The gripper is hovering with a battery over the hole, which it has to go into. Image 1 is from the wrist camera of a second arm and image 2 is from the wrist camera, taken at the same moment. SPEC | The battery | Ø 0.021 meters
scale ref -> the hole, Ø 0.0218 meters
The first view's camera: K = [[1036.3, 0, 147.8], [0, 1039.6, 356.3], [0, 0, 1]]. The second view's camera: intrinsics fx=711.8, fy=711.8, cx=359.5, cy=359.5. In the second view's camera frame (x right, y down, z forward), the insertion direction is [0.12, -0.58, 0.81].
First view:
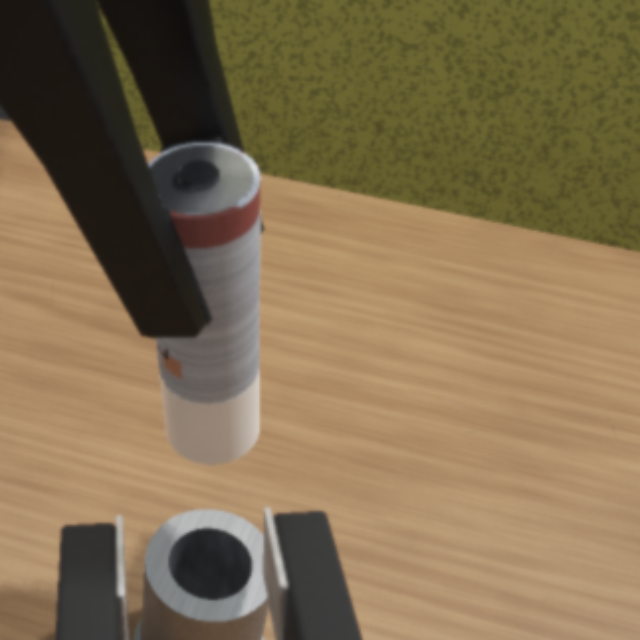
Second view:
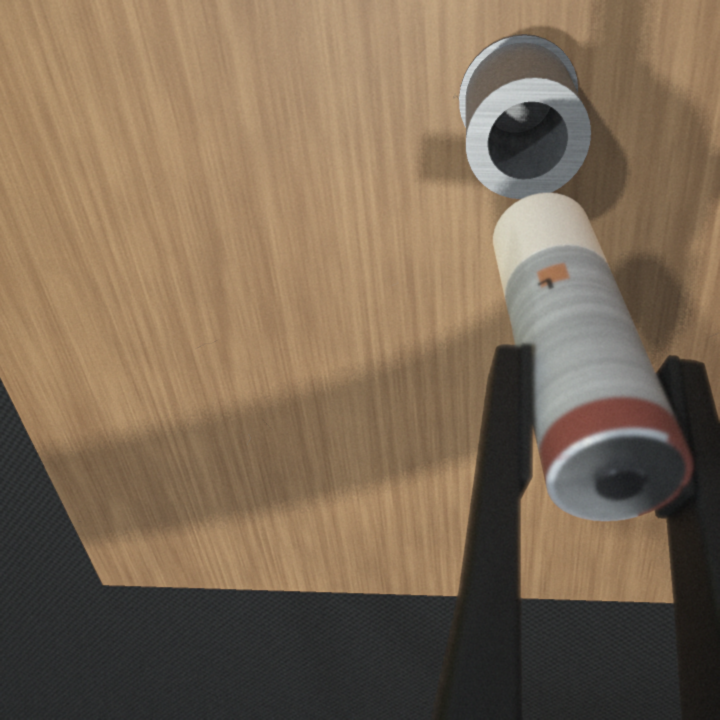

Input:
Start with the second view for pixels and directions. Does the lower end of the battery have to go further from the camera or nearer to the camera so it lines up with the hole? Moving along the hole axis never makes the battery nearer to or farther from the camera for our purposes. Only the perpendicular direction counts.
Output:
nearer
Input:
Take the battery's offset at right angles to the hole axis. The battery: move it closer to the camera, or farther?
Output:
Closer
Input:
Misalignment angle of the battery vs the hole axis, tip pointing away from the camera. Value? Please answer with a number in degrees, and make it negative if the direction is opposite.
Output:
-6
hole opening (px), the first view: (210, 562)
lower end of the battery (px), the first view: (212, 427)
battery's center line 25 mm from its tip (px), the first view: (208, 352)
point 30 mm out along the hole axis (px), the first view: (220, 491)
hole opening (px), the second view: (527, 141)
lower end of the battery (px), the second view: (540, 234)
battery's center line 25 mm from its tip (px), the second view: (561, 300)
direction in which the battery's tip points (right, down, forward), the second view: [0.03, -0.65, 0.76]
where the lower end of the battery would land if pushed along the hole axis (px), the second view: (524, 155)
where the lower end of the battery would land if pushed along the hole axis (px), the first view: (197, 556)
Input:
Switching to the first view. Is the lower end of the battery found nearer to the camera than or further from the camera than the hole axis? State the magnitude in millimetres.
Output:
1 mm further
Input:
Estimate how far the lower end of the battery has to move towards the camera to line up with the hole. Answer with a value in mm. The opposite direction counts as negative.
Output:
1
